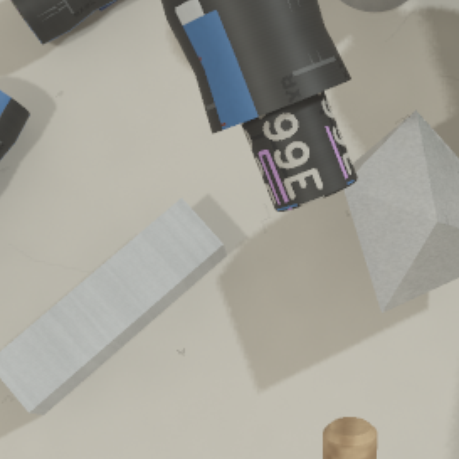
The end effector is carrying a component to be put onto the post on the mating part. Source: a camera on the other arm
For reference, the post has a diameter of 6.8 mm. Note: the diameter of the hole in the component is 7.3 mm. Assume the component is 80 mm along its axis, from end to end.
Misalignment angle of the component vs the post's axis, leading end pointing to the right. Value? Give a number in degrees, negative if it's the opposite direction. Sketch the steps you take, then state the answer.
Leading end at (317, 196)
20 mm back along its center line: (258, 47)
If it were straight, that would be at (319, 37)
The difference has a component of 61.2 px to the left
At about 8.12 px/mm, that's 61.2 / 8.12 = 7.5 mm
Its tail end leans asin(7.5 / 20) = 22° that way, so its leading end points to the right
Answer: 22
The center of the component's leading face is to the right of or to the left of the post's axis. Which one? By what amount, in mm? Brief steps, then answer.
Leading end at (317, 196), post at (350, 426)
Gap along the axis ≈ 27.4 mm
Pushed straight on, it lands at (315, 396)
Its miss has a component of 35.7 px to the left
Scale that way ≈ 7.8 px/mm
Offset = 35.7 / 7.8 = 4.6 mm
Answer: left, 4.6 mm
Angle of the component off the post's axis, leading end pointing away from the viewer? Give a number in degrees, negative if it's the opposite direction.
-9
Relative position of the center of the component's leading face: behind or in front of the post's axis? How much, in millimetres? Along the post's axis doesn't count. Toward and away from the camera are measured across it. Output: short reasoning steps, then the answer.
Leading end at (317, 196), post at (350, 426)
Gap along the axis ≈ 27.4 mm
Pushed straight on, it lands at (315, 396)
Its miss has a component of 29.6 px away from the viewer
Scale that way ≈ 3.57 px/mm
Offset = 29.6 / 3.57 = 8.3 mm
Answer: behind, 8.3 mm
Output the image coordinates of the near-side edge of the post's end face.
(350, 436)
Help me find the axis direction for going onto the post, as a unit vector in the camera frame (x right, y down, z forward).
[-0.02, 0.97, 0.24]
